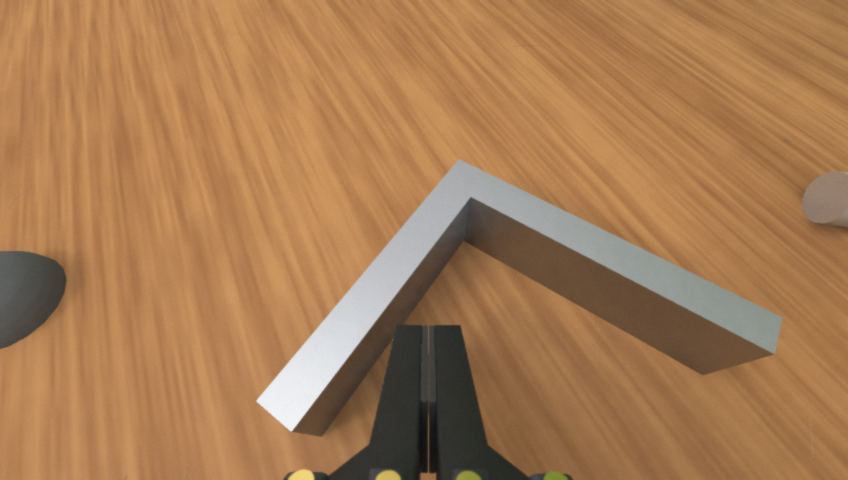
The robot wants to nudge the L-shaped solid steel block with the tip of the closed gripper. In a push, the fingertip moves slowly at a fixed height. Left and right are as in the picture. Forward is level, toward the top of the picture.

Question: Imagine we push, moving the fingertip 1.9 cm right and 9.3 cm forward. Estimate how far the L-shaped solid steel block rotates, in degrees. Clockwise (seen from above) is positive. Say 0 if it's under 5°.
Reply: 32
